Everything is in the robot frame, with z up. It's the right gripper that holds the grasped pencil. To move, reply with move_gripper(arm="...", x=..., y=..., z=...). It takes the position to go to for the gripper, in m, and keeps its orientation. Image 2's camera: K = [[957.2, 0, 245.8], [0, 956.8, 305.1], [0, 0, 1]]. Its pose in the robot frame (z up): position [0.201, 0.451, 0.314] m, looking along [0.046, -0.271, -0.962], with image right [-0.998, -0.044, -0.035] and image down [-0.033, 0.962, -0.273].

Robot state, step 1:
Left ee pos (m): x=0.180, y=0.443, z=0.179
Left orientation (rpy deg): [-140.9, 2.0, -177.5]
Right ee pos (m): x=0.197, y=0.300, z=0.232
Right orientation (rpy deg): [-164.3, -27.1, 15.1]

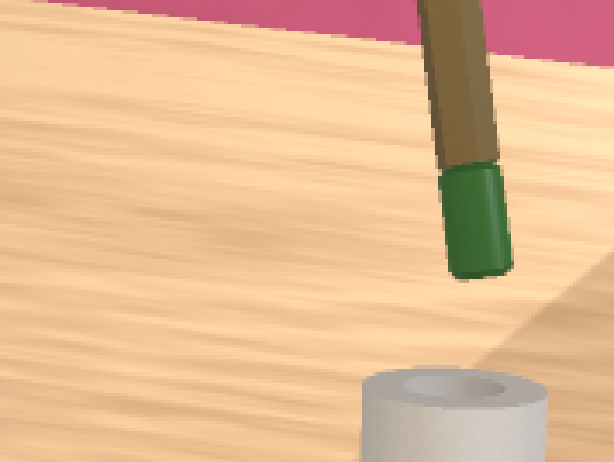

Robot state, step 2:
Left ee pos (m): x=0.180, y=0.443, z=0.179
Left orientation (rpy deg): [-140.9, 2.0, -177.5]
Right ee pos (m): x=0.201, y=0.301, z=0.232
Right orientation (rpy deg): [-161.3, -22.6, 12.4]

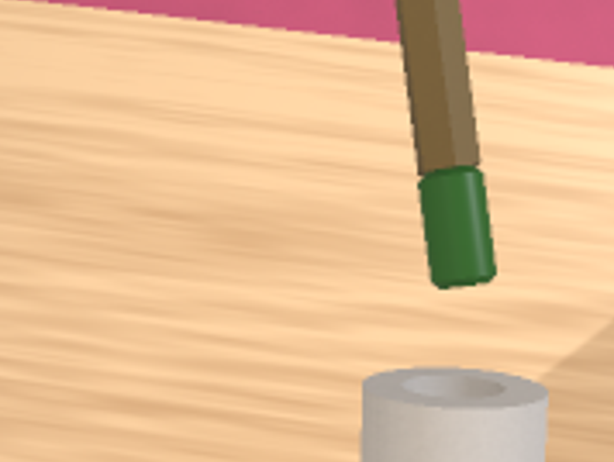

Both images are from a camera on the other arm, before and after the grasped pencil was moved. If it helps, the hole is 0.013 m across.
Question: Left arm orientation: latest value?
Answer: [-140.9, 2.0, -177.5]
